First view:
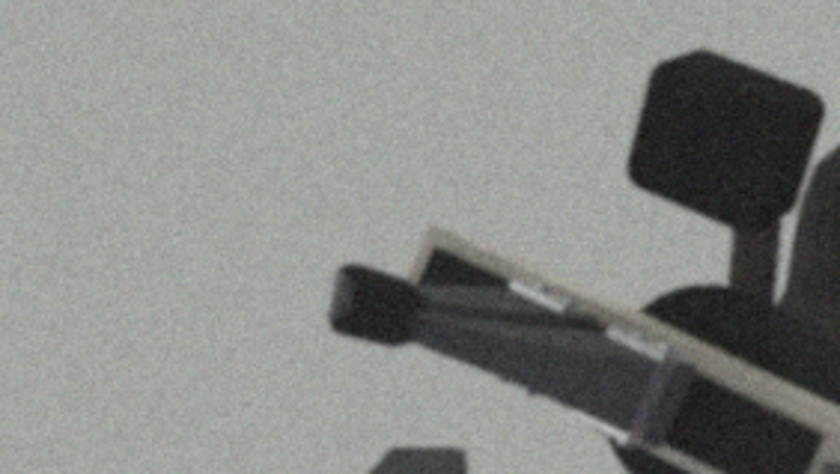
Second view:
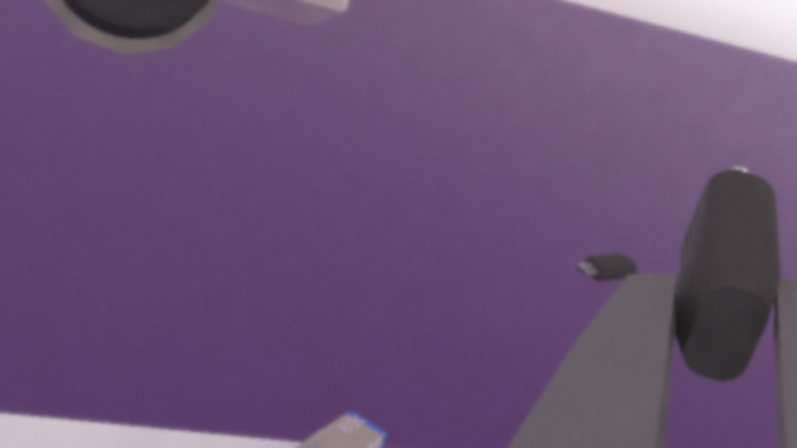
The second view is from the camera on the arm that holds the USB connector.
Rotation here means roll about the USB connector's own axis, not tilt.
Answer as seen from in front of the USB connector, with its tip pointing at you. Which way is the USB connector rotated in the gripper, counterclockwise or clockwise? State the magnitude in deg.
19 deg counterclockwise
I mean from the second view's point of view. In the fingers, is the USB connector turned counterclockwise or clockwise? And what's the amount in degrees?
19 deg clockwise
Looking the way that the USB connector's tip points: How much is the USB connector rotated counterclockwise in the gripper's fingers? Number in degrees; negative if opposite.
-19
